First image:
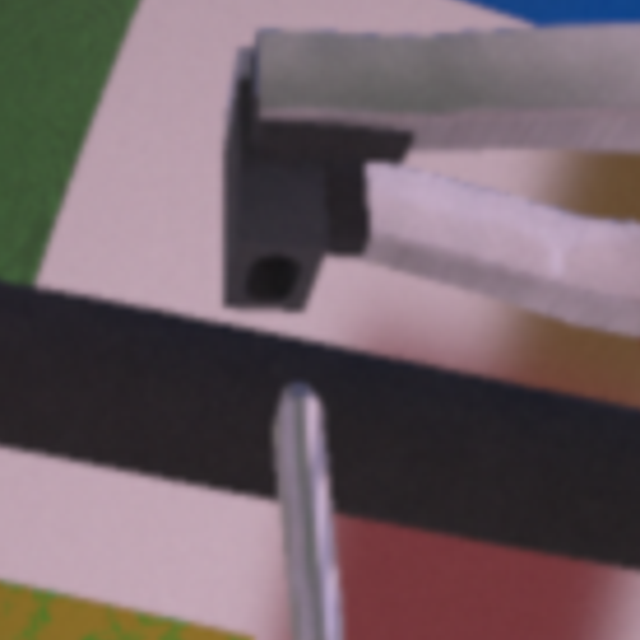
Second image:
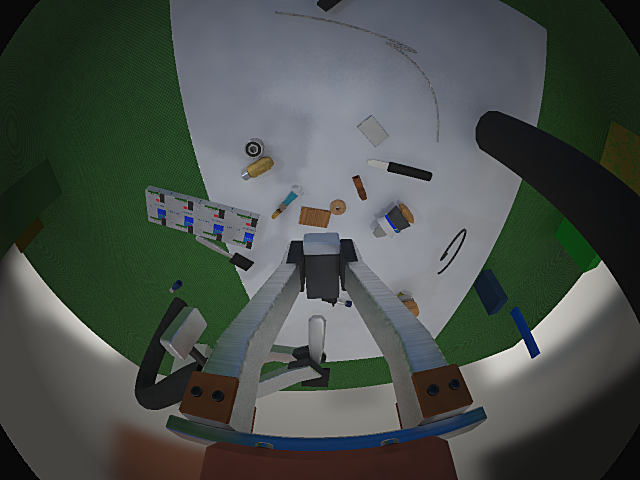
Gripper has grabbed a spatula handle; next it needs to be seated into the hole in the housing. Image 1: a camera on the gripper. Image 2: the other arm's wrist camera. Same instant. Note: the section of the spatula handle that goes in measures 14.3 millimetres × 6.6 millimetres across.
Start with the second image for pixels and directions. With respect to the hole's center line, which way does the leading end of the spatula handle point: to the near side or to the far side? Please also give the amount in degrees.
3° to the far side
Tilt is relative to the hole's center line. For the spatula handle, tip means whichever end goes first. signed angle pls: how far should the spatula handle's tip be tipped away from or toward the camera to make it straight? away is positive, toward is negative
-3°
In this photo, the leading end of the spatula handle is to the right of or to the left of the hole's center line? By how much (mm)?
4.8 mm left
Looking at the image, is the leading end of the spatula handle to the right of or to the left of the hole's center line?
Left
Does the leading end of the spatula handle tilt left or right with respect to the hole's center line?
Right
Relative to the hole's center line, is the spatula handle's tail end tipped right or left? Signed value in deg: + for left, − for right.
4
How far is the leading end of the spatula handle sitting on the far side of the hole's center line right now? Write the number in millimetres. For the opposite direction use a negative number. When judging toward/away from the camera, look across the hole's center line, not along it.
-2.6
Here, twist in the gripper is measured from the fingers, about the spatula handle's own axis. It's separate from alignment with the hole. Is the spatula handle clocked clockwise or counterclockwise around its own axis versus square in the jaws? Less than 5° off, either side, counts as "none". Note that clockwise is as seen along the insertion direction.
Clockwise
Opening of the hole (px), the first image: [272, 279]
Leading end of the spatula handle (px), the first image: [294, 396]
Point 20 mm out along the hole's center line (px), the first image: [273, 383]
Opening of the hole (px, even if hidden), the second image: [322, 291]
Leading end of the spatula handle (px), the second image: [317, 316]
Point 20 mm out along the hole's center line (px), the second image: [323, 310]
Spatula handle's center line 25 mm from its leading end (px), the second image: [316, 336]
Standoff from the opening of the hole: 24.4 mm
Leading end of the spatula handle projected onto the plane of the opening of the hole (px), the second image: [316, 294]
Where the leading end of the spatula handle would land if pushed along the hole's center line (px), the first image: [291, 266]
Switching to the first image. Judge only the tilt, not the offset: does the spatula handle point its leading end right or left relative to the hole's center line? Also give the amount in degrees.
3° left
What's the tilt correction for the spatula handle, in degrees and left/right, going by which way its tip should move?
3° right
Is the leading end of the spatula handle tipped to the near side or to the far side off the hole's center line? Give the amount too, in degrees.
3° to the far side
